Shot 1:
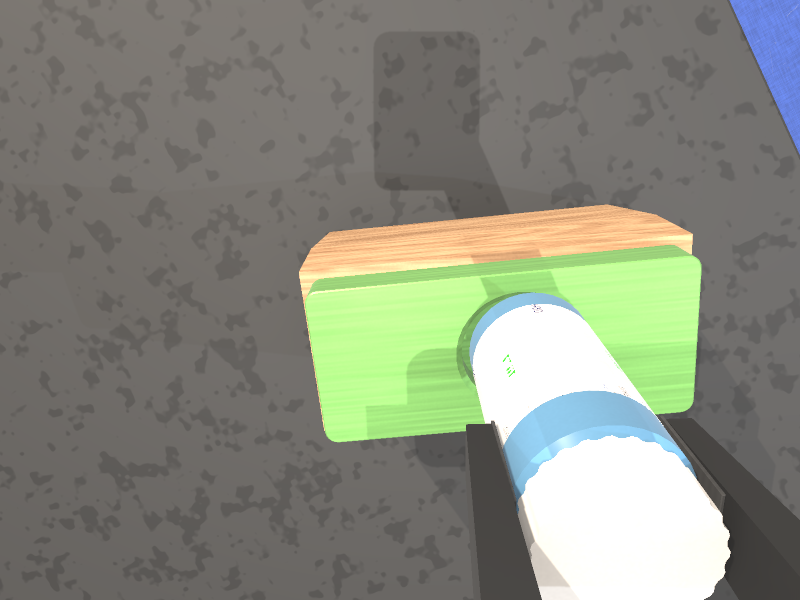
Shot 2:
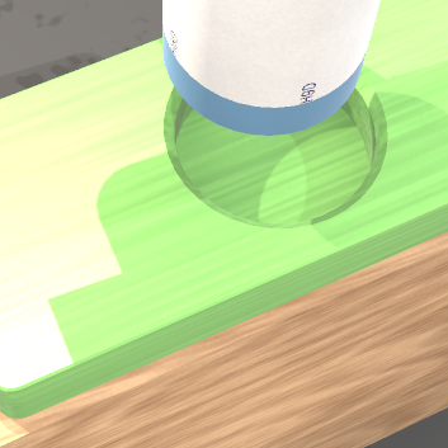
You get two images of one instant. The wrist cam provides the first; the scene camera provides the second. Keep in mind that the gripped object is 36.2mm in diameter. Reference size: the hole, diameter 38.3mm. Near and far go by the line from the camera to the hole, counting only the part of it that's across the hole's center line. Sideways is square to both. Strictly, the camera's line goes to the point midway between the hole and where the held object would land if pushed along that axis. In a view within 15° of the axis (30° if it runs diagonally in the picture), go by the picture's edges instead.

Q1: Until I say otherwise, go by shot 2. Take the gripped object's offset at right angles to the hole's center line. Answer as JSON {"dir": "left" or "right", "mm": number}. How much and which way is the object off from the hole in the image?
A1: {"dir": "left", "mm": 4.4}
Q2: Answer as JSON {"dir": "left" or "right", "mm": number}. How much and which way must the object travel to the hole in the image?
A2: {"dir": "right", "mm": 4.4}
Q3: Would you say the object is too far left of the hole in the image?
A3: Yes
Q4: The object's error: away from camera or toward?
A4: Away from the camera.
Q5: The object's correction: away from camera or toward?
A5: Toward the camera.
